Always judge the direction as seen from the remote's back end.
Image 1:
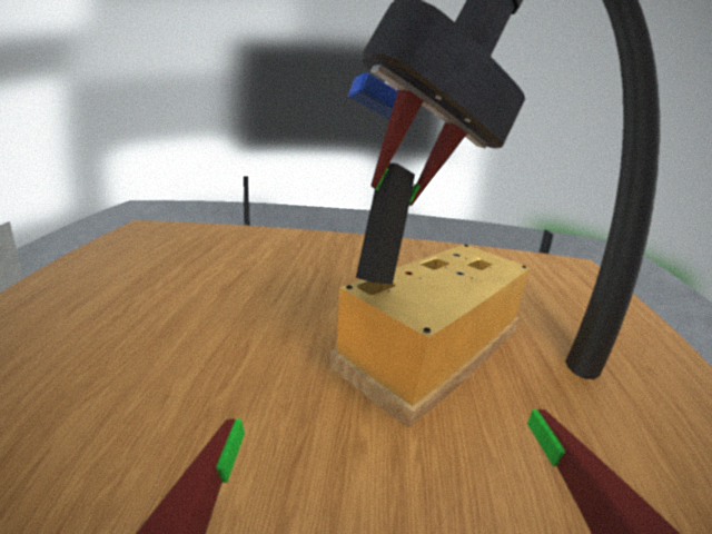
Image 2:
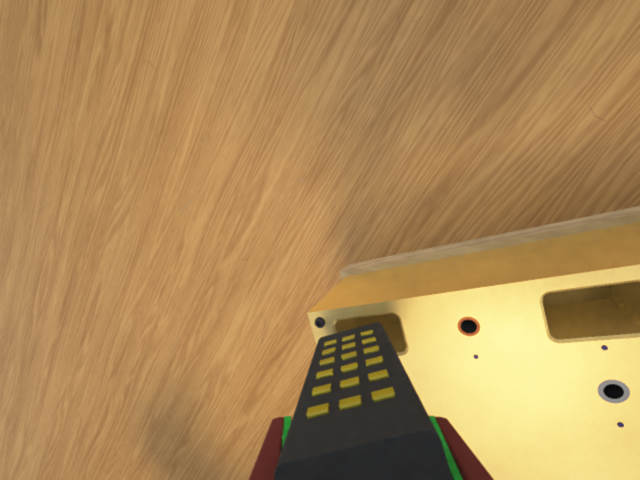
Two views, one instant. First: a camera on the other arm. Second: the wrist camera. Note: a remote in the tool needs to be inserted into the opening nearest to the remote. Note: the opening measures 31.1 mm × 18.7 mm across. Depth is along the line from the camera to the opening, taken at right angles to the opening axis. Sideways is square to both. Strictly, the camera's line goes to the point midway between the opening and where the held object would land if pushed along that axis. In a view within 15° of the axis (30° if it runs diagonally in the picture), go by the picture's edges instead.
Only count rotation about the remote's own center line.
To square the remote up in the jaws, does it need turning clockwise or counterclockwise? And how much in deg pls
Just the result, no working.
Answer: 16° clockwise
